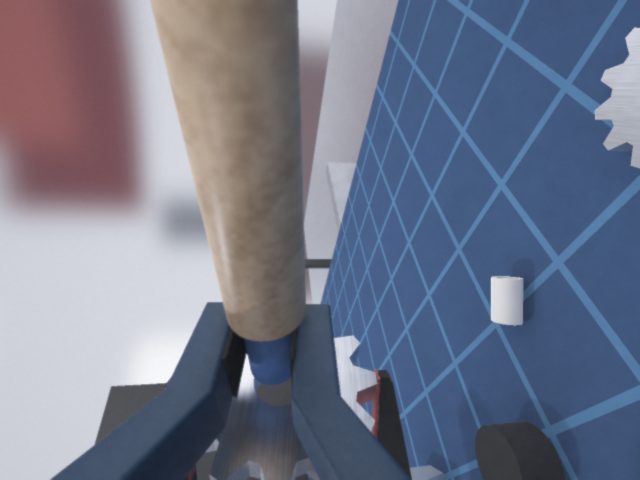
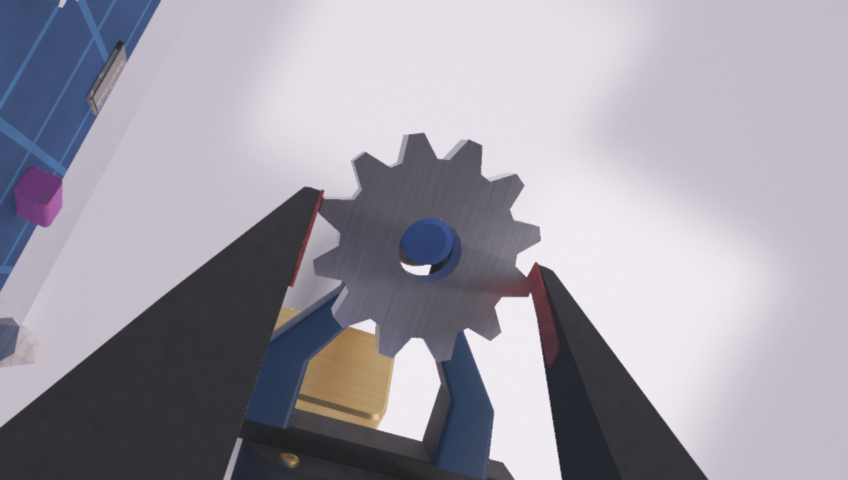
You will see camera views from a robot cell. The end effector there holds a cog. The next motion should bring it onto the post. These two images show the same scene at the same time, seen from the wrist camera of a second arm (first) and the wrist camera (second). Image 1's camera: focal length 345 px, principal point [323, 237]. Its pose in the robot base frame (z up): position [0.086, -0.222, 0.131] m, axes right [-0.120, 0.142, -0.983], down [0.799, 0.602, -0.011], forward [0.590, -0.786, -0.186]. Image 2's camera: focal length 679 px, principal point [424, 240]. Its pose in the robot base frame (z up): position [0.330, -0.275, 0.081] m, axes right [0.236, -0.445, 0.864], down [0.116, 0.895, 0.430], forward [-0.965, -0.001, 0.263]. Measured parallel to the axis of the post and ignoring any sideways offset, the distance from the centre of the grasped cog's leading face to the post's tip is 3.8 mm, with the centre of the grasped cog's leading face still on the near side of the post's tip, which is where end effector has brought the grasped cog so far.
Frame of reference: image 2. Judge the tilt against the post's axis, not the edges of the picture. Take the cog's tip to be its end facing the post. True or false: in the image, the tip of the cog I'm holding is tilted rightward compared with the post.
False
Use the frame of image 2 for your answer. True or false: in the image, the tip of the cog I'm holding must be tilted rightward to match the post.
True
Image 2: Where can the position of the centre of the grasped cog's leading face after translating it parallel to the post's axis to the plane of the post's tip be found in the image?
[421, 243]
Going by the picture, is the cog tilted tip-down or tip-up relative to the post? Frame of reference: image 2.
tip-up
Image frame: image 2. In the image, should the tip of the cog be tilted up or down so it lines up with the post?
down
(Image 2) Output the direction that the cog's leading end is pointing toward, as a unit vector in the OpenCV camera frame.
[-0.19, -0.13, 0.97]
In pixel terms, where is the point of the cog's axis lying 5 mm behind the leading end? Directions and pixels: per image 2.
[427, 248]
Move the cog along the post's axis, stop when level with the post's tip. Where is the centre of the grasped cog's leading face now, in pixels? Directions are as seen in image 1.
[280, 371]
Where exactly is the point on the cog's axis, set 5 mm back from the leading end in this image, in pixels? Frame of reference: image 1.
[280, 390]
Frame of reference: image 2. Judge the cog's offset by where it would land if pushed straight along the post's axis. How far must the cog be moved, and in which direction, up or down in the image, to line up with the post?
1 mm up
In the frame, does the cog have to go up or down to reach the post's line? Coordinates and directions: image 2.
It has to go up in the frame.
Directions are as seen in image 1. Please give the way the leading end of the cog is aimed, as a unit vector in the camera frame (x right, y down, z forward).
[0.08, -0.82, -0.57]
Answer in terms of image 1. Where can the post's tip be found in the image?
[274, 367]
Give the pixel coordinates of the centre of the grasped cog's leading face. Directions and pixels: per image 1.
[280, 379]
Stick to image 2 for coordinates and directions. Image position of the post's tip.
[429, 240]
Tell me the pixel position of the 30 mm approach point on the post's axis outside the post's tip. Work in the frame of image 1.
[281, 420]
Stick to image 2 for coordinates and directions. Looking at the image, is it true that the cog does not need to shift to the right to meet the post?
No
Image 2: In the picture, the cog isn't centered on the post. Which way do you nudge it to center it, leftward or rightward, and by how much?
Rightward, 2 mm
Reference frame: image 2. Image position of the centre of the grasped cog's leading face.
[423, 245]
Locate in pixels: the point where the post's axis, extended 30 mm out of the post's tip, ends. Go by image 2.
[451, 250]
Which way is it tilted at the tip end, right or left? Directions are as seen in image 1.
right
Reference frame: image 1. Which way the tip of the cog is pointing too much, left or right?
It points too much to the right.
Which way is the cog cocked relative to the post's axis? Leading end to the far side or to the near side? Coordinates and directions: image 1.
Far side
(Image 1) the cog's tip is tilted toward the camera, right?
no
